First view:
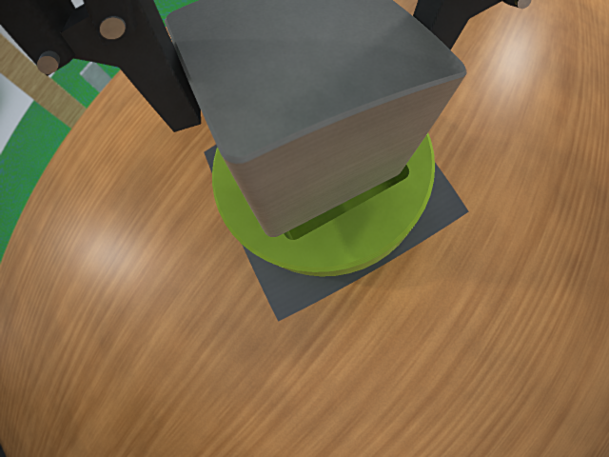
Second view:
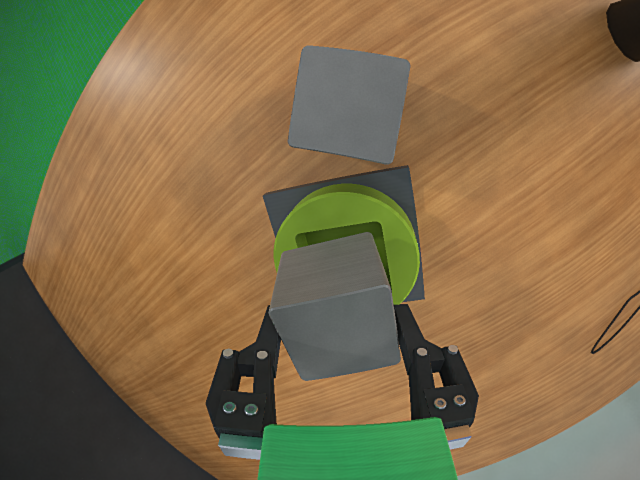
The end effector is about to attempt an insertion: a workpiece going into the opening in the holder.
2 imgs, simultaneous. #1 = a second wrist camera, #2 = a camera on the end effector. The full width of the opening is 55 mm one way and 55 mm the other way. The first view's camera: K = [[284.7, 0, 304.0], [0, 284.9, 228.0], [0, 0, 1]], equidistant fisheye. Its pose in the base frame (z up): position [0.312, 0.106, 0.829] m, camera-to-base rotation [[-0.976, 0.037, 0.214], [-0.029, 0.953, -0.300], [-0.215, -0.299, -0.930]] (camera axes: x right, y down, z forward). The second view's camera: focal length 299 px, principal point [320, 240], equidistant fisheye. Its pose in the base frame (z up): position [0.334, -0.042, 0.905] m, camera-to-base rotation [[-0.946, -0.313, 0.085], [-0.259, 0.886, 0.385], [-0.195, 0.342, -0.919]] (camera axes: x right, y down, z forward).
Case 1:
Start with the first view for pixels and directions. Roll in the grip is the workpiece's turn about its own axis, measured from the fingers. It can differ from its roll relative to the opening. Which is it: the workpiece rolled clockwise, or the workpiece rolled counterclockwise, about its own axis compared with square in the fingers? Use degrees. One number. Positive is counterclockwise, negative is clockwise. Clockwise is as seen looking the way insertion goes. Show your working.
Across its leading end, its midline runs from [237, 173] to [363, 117]
Square in the fingers, that would run from [233, 158] to [371, 130]
So it's rolled about 15° counterclockwise
So: 15

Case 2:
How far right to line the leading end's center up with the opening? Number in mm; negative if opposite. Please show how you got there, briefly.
Leading end at [303, 142], opening at [318, 152]
Gap along the axis ≈ 13.4 mm
Pushed straight in, it lands at [309, 159]
Its miss has a component of 10.4 px left
Scale that way ≈ 2.46 px/mm
Offset = 10.4 / 2.46 = 4.2 mm
So: 4.2

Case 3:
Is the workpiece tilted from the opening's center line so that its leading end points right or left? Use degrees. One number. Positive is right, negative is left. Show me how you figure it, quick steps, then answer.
Leading end at [303, 142]
50 mm back along its center line: [303, 29]
If it were straight, that would be at [262, 34]
The difference has a component of 40.2 px right
At about 4.53 px/mm, that's 40.2 / 4.53 = 8.9 mm
Its back end leans asin(8.9 / 50) = 10° that way, so its leading end points left
So: -10

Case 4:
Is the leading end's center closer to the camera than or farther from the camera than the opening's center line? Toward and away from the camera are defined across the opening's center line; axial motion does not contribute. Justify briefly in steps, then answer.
The first view: leading end at [303, 142], opening at [318, 152]
The second view: leading end at [335, 279], opening at [345, 266]
Let g be the gap along the axis, d the offset away from the first view's camera, and s the offset to the right in the first view
s ≈ -4.2 mm
In the first view it looks 5.1 mm out along the axis: 0.5 g + 0.87 d + 0.03 s = 5.1
In the second view it looks 8.8 mm out along the axis: 0.5 g - 0.85 d - 0.14 s = 8.8
Solving: g = 13.5 mm, d = -1.7 mm
So: Closer

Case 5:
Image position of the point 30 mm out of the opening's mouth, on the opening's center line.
[305, 108]

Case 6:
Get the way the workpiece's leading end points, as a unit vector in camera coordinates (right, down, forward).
[0.00, 0.25, 0.97]

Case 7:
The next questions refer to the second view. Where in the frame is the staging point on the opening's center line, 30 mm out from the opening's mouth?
[339, 292]

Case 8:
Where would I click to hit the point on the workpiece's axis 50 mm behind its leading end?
[340, 338]

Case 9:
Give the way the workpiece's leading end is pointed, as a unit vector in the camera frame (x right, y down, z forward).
[0.00, -0.45, 0.89]

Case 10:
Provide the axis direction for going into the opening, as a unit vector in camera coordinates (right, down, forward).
[0.18, -0.41, 0.89]

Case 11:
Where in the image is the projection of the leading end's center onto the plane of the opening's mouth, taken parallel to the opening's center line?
[338, 268]

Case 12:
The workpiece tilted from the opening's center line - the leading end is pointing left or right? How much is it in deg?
Left, 10°

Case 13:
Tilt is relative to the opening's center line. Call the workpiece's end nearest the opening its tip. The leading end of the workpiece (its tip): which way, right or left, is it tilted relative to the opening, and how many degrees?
Left, 10°
